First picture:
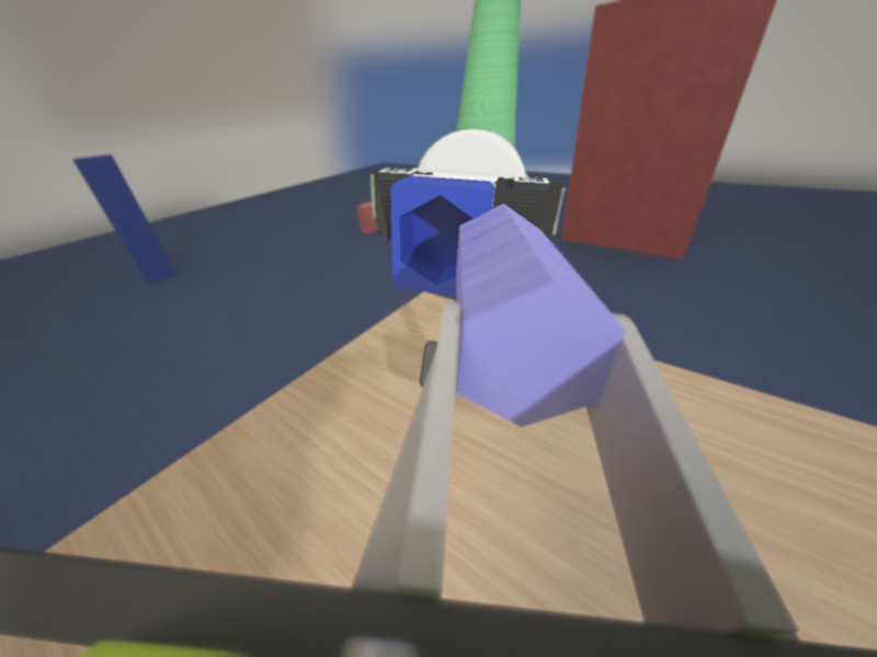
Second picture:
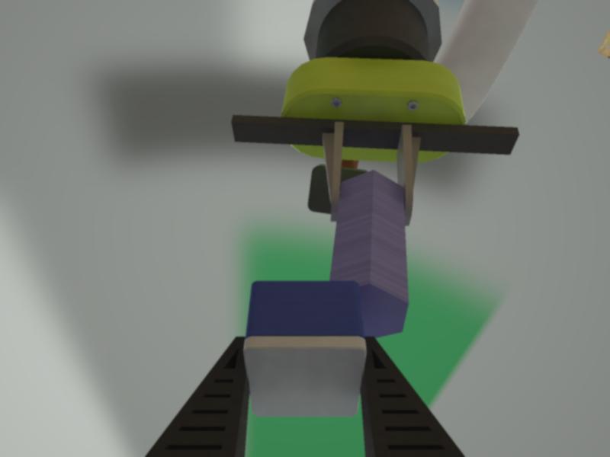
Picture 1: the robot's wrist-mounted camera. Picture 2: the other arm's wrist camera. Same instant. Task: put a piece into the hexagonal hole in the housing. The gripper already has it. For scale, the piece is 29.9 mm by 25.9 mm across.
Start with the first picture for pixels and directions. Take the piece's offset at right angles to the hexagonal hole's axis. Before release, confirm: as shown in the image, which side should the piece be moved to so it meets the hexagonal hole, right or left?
Left
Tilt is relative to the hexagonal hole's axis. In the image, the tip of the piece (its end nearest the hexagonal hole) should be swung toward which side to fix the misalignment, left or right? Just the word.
right
